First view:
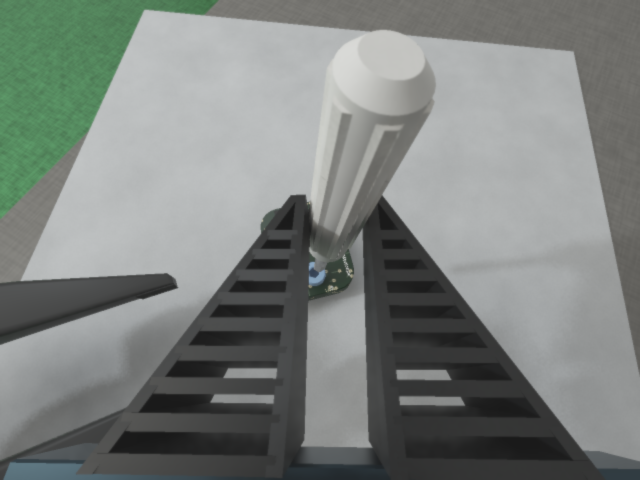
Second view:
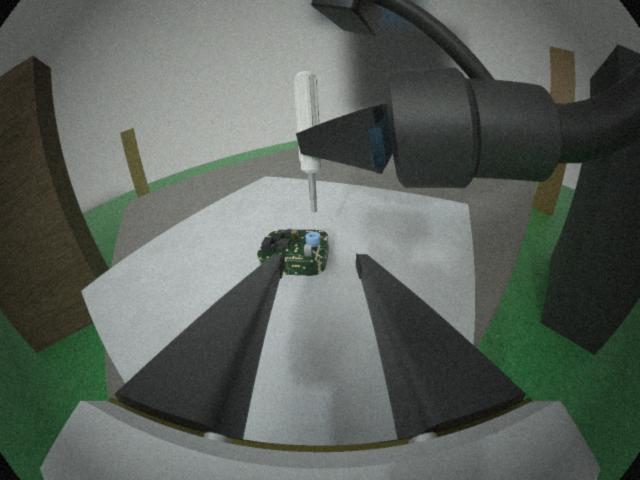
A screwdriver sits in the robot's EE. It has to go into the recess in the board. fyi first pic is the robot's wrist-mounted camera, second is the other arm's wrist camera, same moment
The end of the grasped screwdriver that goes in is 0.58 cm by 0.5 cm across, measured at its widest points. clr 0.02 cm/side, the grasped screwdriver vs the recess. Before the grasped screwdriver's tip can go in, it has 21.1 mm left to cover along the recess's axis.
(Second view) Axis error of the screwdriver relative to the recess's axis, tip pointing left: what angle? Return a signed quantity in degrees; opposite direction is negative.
1
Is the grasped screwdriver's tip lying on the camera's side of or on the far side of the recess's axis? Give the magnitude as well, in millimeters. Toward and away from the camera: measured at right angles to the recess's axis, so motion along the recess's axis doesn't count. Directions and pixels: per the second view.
Far side, 2.2 mm
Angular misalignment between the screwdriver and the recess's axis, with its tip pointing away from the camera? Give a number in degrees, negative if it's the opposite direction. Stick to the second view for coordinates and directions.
-6
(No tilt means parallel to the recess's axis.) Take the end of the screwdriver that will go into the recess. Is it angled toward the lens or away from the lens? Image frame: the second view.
Toward the lens
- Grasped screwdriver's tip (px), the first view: (319, 266)
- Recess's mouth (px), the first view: (314, 272)
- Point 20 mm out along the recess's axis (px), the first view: (312, 264)
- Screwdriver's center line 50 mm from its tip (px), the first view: (332, 227)
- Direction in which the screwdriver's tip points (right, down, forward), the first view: [-0.12, 0.35, 0.93]
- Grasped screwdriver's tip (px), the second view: (314, 211)
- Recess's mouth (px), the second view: (312, 235)
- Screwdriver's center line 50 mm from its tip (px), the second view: (309, 149)
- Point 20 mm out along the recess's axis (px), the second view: (310, 214)
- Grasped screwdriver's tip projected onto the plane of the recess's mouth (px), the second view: (316, 233)
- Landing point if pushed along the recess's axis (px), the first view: (320, 275)
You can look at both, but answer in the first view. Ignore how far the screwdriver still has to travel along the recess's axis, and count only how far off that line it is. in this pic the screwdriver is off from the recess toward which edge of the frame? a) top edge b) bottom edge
b
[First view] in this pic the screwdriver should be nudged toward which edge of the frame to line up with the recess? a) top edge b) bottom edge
a
